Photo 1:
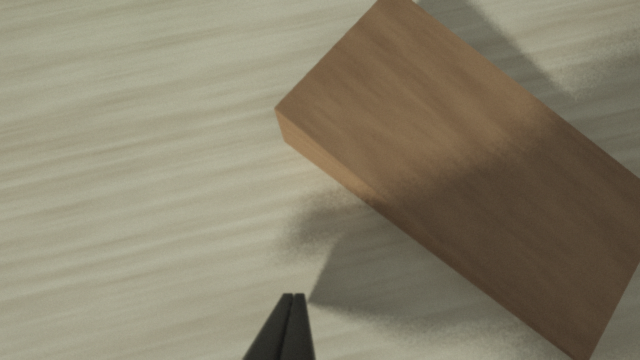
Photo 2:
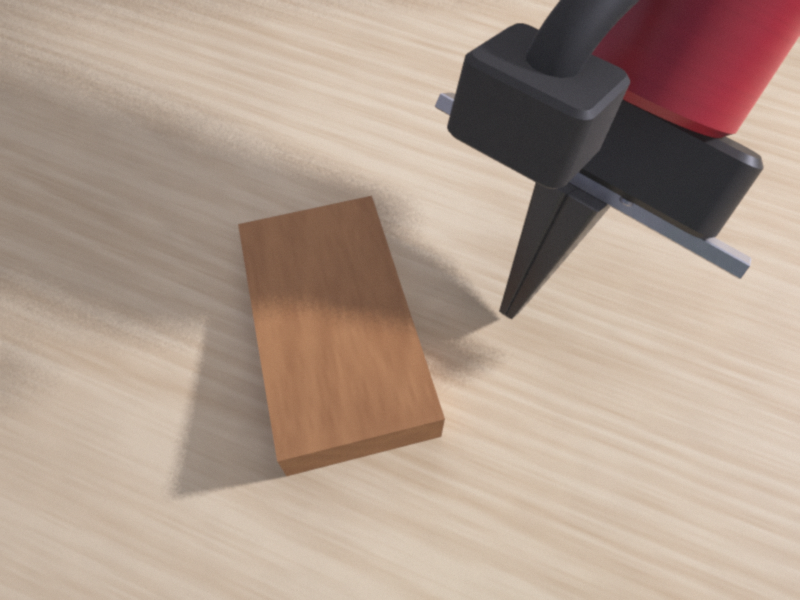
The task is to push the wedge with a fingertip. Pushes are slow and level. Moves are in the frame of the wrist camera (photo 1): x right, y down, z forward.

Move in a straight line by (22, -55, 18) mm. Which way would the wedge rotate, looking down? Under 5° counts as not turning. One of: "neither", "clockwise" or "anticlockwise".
clockwise

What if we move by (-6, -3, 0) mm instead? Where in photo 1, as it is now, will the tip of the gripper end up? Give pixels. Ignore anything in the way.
(274, 295)
